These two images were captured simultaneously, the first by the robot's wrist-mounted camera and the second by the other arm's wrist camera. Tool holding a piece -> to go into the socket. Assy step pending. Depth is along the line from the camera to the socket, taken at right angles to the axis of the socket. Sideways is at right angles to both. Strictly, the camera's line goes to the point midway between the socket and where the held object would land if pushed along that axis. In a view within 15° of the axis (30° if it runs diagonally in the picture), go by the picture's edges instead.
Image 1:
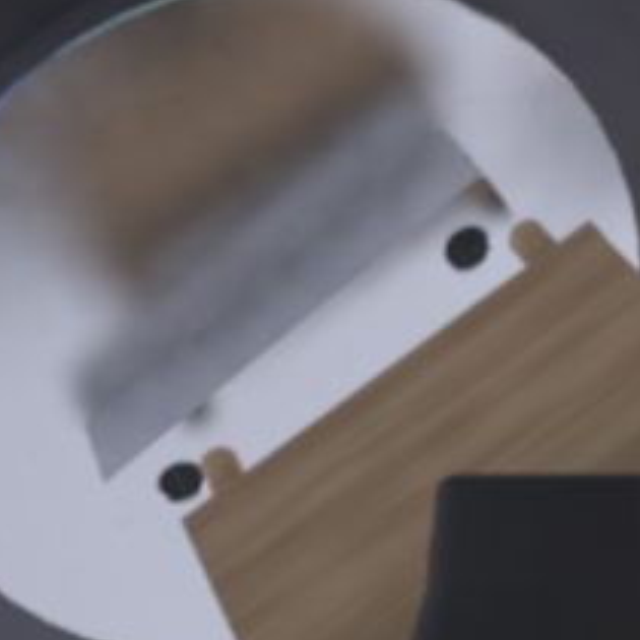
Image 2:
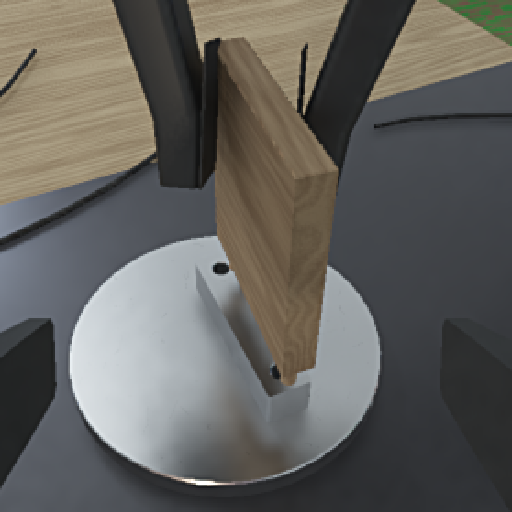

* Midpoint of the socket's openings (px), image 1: (323, 367)
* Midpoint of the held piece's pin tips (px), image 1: (370, 347)
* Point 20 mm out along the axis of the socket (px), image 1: (375, 458)
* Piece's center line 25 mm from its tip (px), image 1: (448, 463)
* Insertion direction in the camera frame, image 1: [-0.39, -0.62, 0.69]
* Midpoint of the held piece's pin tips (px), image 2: (260, 319)
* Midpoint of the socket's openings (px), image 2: (248, 316)
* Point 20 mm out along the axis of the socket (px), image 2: (248, 270)
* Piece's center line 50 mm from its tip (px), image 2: (264, 192)
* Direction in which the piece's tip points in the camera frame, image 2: [-0.01, 0.73, 0.68]
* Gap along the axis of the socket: 4.5 mm
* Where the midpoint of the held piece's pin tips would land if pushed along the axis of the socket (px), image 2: (260, 329)
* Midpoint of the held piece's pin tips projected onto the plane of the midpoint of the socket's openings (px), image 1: (358, 328)

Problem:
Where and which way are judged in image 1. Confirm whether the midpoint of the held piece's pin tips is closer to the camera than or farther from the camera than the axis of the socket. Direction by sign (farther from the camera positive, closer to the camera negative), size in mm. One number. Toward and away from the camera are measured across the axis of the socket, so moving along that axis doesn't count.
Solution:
-2.2

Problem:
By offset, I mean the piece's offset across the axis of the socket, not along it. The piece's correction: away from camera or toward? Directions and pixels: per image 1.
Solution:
Away from the camera.

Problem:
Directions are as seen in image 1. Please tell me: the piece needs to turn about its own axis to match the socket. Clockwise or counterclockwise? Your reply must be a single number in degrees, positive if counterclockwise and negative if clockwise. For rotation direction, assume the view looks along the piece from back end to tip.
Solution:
4.5

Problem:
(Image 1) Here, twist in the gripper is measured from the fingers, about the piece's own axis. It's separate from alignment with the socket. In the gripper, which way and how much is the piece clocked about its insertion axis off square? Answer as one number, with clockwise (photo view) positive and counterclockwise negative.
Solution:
-27.1°

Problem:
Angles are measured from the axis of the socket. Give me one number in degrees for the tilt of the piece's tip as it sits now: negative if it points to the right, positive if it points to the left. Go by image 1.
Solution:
+1.5°
